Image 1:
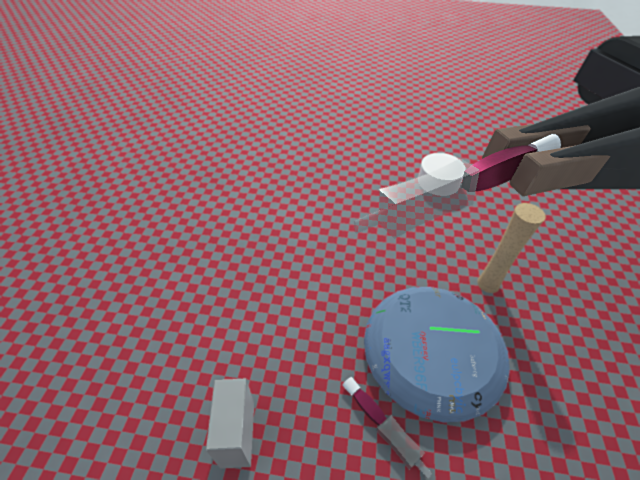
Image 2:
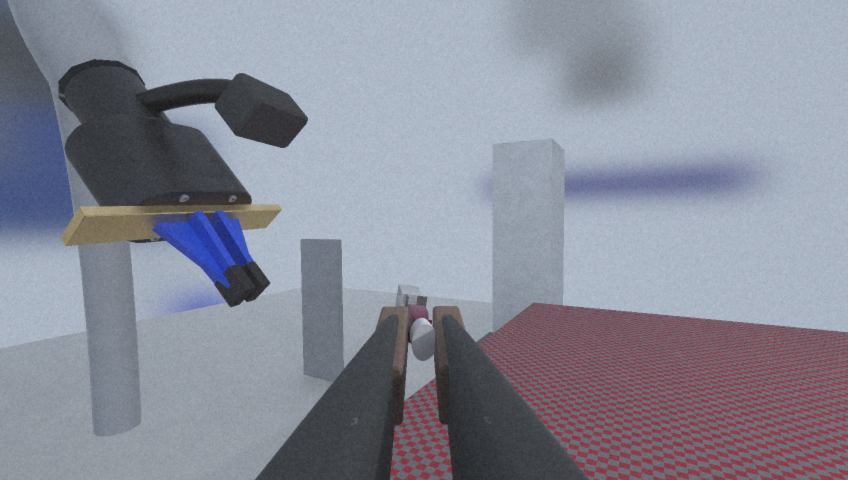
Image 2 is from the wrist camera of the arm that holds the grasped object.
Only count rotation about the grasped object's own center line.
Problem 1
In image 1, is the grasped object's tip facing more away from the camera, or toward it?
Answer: Toward
